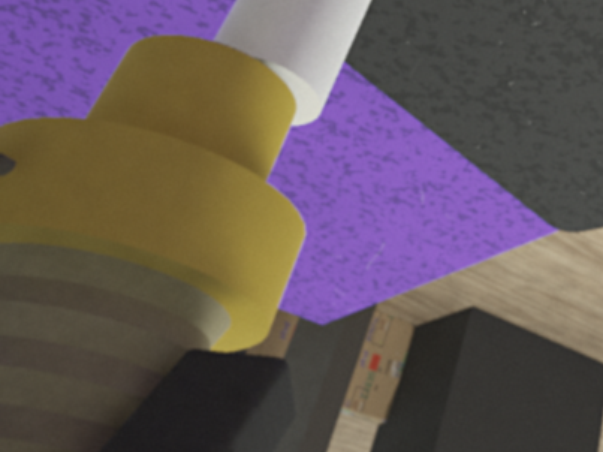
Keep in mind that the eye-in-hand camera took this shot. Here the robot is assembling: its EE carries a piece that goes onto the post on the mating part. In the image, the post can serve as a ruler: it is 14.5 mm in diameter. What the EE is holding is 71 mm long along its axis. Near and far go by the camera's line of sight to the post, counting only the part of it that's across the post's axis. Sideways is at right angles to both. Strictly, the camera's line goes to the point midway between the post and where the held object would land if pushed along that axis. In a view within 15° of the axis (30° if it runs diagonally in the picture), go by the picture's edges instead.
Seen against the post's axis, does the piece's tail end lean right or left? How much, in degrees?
right, 1°
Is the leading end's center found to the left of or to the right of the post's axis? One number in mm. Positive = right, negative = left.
-4.8
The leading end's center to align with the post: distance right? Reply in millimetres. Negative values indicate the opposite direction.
4.8
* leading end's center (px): x=214, y=84
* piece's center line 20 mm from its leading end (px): x=139, y=228
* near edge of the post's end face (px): x=276, y=64
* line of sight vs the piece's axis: 60°
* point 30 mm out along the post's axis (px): x=144, y=318
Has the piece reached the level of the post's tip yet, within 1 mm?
yes
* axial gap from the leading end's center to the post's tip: 0.7 mm
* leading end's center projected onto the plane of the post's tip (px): x=217, y=79
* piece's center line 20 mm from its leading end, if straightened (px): x=134, y=228
